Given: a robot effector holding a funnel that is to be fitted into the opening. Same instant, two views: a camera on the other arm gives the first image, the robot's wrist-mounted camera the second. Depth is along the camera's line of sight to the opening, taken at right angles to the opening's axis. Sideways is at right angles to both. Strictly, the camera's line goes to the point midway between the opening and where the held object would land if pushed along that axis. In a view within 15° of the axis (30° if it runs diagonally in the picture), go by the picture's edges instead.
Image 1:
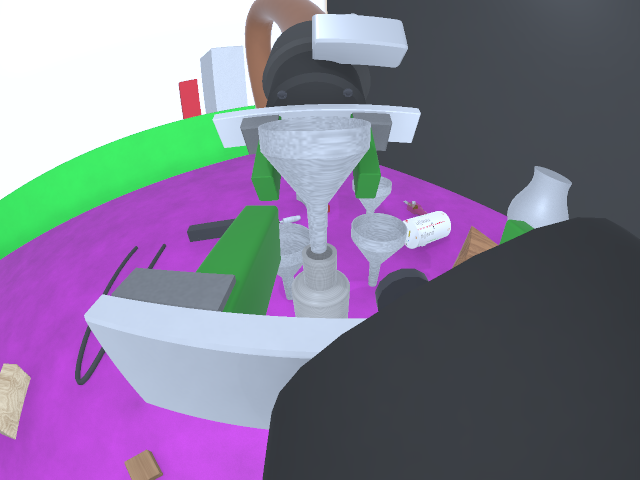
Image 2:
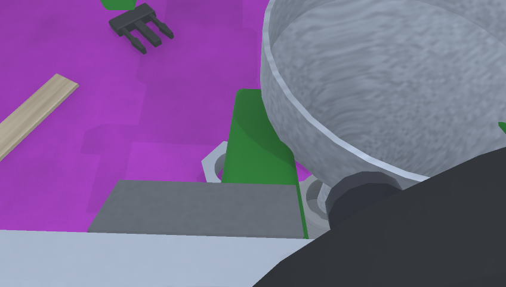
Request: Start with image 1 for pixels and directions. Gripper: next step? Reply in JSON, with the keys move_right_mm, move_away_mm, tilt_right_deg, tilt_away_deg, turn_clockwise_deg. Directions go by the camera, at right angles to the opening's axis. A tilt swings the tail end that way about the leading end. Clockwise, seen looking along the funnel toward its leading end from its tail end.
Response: {"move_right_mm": 0.3, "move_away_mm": -1.5, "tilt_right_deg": 0, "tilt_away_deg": 0, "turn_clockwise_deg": 0}

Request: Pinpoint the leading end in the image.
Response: [318, 248]

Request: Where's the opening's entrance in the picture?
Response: [319, 251]

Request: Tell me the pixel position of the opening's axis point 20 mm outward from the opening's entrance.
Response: [318, 218]

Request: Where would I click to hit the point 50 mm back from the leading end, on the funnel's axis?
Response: [315, 155]

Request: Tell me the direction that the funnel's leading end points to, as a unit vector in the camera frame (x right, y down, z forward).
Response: [0.03, 0.82, 0.58]

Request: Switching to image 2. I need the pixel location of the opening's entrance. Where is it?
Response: [328, 198]

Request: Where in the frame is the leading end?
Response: [330, 201]

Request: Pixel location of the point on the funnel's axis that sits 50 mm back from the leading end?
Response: [391, 100]

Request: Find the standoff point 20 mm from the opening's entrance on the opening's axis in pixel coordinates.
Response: [344, 170]

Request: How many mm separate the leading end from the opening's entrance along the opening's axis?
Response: 0.9 mm

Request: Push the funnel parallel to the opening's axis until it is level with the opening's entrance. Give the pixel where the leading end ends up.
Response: [330, 203]

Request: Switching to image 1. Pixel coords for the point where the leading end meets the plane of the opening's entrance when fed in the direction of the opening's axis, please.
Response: [318, 250]
